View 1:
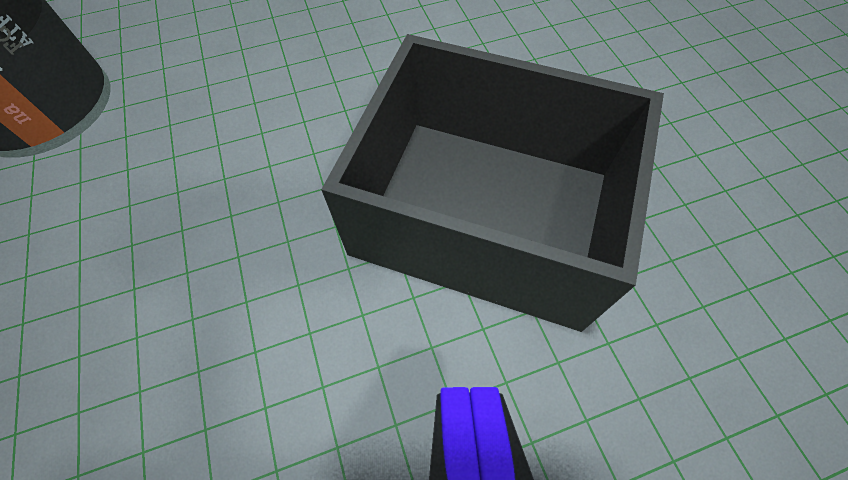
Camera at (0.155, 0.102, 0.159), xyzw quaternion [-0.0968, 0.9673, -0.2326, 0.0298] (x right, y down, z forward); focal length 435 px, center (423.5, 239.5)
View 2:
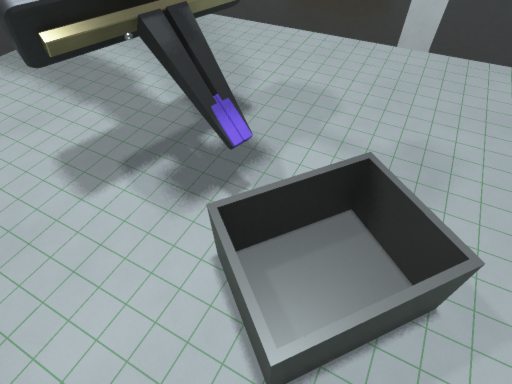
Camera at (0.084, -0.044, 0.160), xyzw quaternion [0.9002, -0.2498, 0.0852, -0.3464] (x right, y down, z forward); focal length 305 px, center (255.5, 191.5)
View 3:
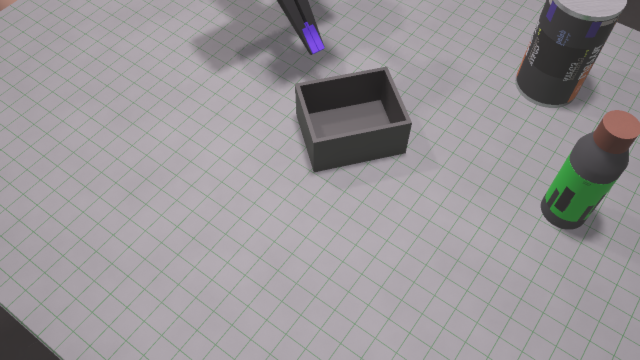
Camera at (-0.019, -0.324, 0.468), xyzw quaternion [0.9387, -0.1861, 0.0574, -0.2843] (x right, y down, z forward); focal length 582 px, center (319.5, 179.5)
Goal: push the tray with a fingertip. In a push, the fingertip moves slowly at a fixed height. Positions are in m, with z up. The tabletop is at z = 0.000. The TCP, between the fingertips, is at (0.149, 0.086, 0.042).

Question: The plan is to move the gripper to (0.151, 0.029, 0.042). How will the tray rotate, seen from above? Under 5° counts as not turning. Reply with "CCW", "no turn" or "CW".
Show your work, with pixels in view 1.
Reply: The push goes from (468, 398) to (490, 209).
In view 1, it goes mostly up.
The center of mass is at (491, 188). Projected to the push's height, it's at (500, 149).
The push's line passes through the center of mass.
Pushing up, through the center of mass, slides it with almost no turn.
Answer: no turn

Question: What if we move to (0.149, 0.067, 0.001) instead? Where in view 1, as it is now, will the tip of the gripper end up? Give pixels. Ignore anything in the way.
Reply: (467, 359)

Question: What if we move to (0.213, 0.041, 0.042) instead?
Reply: (288, 207)
